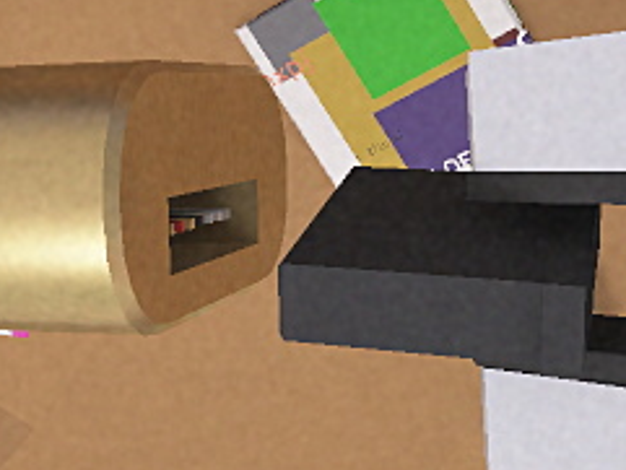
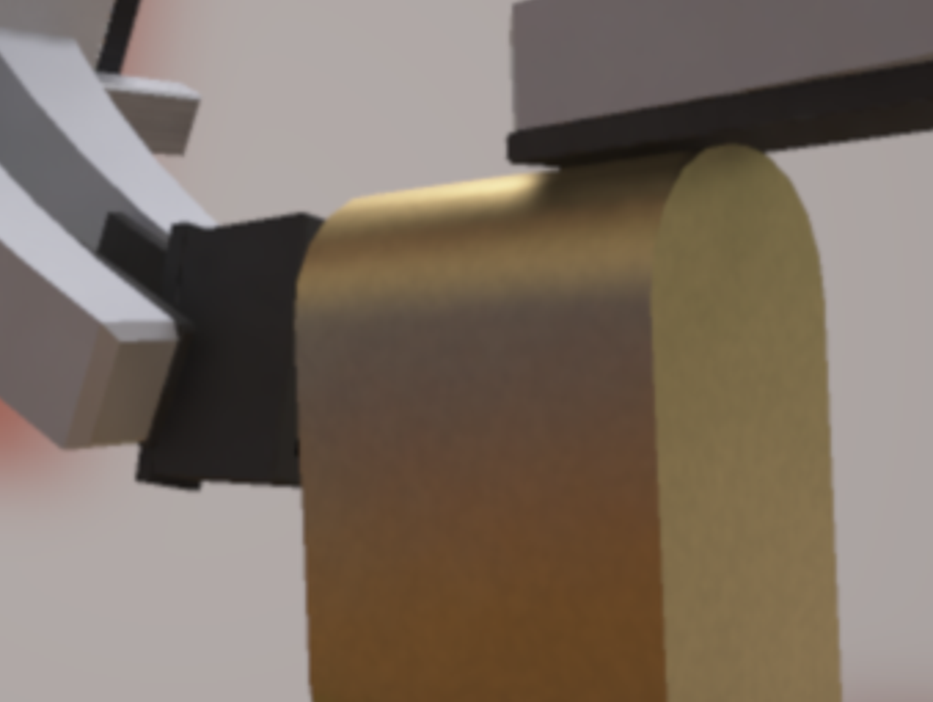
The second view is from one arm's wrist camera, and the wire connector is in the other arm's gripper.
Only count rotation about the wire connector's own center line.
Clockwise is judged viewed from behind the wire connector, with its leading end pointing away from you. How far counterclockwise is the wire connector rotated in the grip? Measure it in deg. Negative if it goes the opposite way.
13
